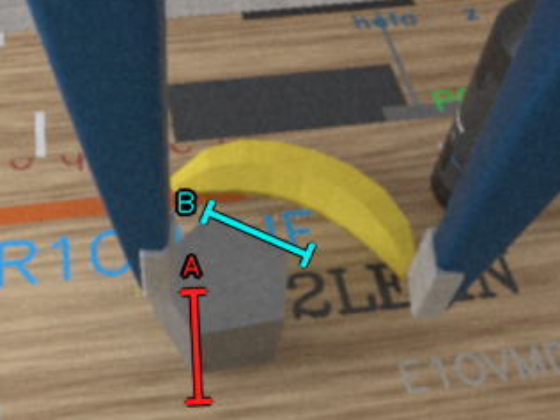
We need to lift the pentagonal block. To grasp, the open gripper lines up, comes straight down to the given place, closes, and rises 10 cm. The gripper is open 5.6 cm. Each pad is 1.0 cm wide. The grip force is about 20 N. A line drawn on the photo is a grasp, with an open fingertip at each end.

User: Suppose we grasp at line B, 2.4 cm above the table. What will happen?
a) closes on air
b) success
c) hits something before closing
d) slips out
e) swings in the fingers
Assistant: a
